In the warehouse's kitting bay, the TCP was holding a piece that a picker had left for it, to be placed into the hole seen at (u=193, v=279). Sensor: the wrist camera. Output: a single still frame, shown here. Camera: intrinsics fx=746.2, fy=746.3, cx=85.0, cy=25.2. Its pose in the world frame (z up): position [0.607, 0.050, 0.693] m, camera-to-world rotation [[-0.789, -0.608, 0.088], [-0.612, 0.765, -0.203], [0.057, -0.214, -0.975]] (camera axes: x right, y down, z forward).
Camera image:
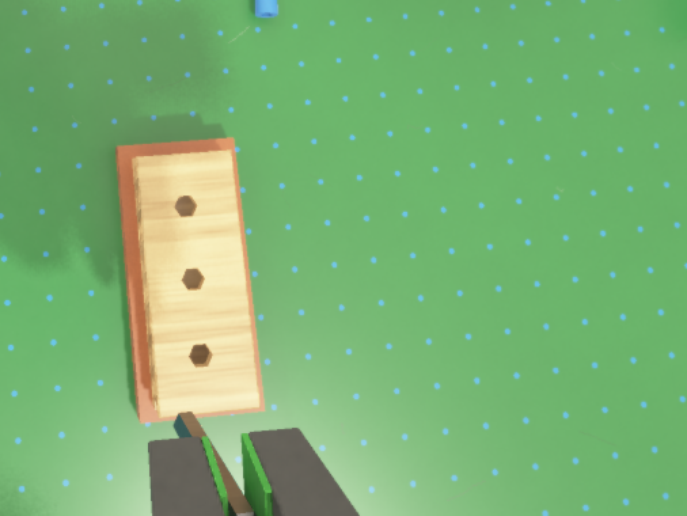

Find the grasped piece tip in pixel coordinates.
(185, 423)
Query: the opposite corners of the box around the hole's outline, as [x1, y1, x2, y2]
[181, 268, 204, 290]
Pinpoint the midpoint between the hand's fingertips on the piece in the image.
(227, 497)
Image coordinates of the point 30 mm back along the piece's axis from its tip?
(224, 491)
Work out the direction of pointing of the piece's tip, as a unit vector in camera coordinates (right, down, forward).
[-0.10, 0.13, 0.99]
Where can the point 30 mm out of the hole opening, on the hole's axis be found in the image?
(220, 295)
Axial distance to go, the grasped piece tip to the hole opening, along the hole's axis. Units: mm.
Can't tell exactly from nearly end-on: about 15 to 36 mm. A look from the side would help.
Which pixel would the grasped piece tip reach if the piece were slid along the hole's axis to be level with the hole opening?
(166, 392)
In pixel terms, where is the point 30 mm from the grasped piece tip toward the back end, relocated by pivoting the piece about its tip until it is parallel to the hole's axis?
(217, 475)
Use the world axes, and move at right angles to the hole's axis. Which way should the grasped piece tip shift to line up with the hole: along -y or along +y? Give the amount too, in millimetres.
-y, 26 mm
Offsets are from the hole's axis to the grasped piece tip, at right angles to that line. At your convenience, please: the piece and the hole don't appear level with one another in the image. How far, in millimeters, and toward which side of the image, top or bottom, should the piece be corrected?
Toward the top, 27 mm
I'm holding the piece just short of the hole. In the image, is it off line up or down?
down
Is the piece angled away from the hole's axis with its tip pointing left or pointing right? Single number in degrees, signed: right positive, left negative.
-2
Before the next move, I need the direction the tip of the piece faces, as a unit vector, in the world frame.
[0.09, -0.04, -1.00]
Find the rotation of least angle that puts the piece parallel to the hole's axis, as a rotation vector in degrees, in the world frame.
[3, 5, 0]
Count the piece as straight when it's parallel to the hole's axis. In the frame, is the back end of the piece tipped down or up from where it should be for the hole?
down
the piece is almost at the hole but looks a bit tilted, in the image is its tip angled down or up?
its tip is angled up.
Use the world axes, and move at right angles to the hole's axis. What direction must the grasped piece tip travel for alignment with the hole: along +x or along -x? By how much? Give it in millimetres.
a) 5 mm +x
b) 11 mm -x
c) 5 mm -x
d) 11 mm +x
d
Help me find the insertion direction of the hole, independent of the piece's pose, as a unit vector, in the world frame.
[0.00, 0.00, -1.00]
